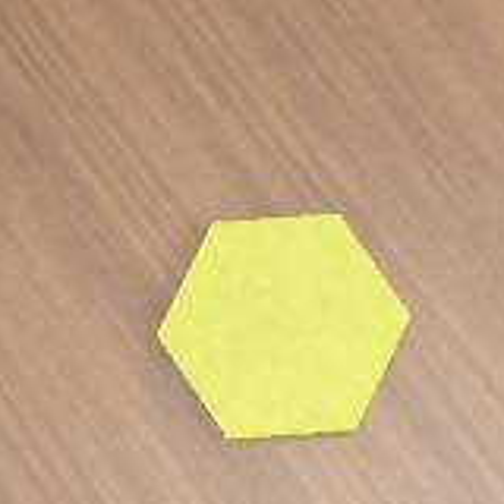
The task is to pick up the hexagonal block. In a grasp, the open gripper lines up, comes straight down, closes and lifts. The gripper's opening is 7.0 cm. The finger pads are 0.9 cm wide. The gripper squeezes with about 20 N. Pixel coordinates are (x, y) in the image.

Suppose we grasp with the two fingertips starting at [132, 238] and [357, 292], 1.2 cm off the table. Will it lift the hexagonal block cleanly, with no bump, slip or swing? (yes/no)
no
